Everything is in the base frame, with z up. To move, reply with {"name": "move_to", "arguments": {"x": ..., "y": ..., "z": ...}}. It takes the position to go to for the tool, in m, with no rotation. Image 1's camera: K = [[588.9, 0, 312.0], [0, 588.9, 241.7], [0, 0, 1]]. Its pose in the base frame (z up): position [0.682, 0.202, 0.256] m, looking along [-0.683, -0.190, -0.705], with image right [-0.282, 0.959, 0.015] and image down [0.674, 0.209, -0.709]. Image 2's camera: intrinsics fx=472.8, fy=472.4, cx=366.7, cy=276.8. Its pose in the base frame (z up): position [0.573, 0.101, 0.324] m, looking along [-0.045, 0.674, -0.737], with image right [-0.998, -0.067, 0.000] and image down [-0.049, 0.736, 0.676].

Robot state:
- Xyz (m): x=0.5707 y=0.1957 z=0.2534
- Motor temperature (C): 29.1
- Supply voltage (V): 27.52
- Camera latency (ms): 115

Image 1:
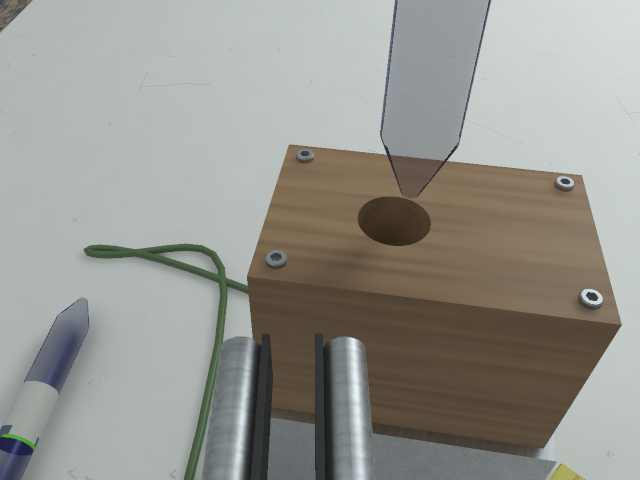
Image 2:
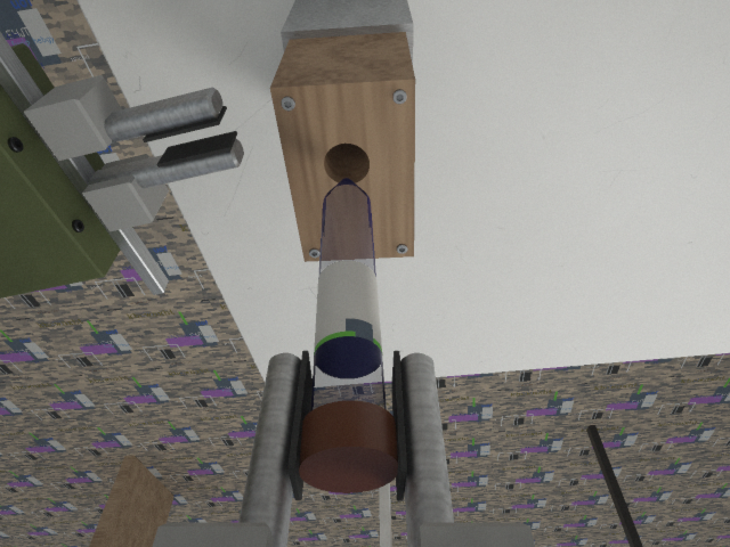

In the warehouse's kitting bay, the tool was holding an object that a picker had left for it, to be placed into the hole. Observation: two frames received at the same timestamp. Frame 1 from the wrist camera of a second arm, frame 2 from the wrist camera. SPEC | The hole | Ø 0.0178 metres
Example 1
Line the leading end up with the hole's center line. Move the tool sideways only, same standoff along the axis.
{"name": "move_to", "arguments": {"x": 0.5710, "y": 0.1930, "z": 0.2534}}
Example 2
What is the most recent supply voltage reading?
27.52 V
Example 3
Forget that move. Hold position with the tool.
{"name": "move_to", "arguments": {"x": 0.5707, "y": 0.1957, "z": 0.2534}}
